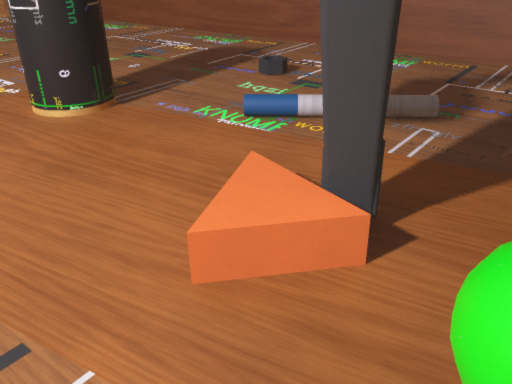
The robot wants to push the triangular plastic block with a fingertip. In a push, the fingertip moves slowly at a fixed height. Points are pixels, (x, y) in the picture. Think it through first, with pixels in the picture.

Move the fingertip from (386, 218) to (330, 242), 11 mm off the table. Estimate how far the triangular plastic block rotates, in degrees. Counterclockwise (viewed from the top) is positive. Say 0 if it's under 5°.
Center of mass: (269, 218)
Looking along the push, its line passes 29 mm left of the center of mass.
Pushing on the left turns it clockwise.
Answer: -32
